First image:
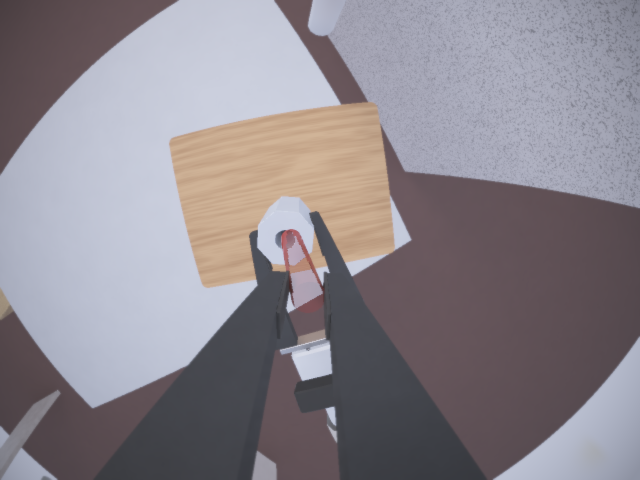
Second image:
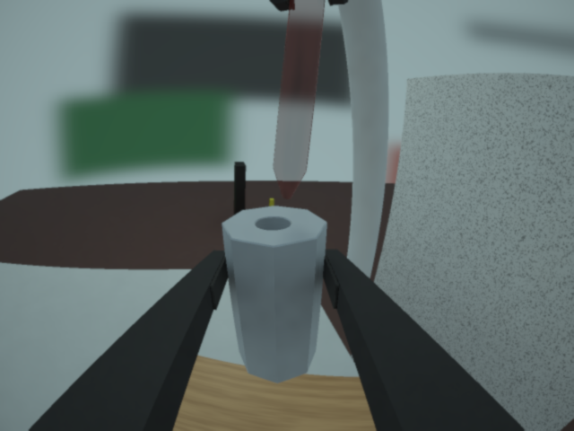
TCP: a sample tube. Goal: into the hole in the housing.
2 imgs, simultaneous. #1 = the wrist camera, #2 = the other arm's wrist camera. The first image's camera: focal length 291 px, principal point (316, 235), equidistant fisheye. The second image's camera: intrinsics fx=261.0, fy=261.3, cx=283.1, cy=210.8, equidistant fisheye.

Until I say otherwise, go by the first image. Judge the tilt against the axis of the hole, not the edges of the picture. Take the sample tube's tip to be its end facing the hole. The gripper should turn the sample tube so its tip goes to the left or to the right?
So the tip goes to the right.
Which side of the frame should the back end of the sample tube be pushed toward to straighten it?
Left
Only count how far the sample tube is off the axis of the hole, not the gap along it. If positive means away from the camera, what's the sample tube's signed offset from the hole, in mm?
-8.5 mm
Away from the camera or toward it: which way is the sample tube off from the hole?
toward
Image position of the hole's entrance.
(285, 240)
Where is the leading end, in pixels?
(289, 234)
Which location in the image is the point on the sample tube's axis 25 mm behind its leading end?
(292, 243)
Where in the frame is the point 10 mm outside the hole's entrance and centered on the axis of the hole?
(284, 243)
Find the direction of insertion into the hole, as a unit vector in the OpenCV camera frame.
[-0.05, -0.26, 0.96]
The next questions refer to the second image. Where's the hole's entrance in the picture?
(273, 222)
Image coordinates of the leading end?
(286, 197)
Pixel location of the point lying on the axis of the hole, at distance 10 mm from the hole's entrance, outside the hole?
(272, 203)
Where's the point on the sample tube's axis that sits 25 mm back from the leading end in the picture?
(292, 147)
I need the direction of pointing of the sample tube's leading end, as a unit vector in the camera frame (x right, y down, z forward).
[-0.10, 0.93, 0.36]
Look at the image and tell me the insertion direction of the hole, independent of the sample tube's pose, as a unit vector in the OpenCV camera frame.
[0.00, 0.94, 0.33]
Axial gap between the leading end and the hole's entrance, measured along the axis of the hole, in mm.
10.8 mm
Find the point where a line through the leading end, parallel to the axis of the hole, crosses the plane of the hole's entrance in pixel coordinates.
(286, 218)
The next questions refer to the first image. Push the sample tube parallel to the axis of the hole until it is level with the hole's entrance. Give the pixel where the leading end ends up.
(290, 231)
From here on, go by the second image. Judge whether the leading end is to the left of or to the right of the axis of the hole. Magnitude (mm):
6.8 mm right
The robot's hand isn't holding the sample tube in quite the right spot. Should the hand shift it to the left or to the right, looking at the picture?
It should shift it to the left.
